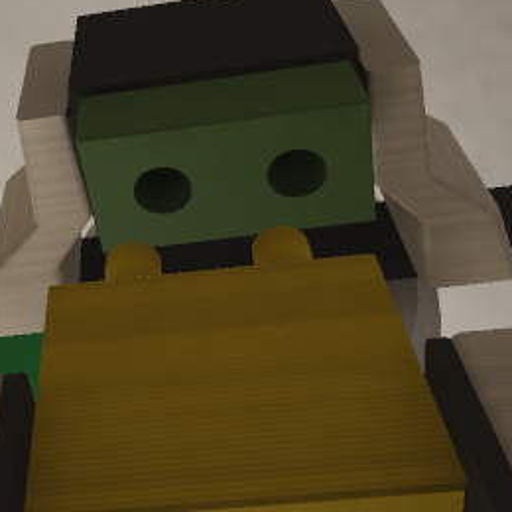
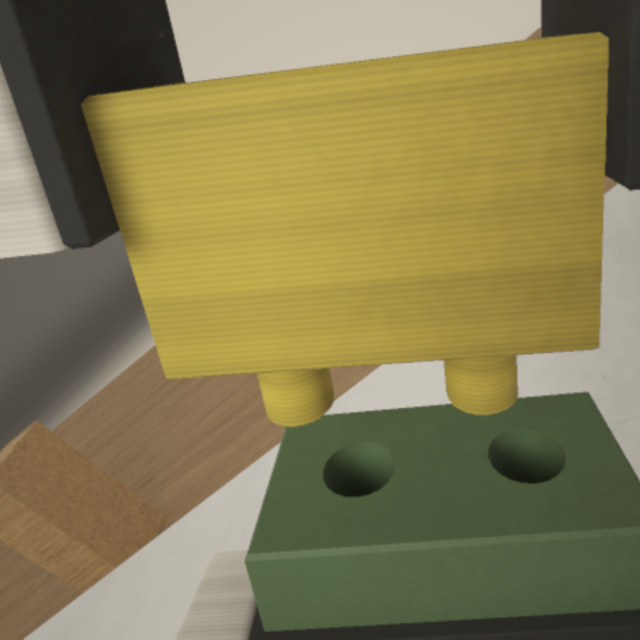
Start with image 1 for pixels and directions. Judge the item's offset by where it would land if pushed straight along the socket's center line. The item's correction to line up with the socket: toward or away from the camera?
Toward

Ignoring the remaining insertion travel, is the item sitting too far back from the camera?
Yes.

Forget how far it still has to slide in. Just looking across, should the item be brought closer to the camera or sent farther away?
closer

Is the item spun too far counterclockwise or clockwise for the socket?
Clockwise

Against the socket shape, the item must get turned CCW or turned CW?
CCW

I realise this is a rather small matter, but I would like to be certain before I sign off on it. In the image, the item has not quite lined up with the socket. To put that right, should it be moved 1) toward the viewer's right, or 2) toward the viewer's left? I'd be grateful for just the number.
1
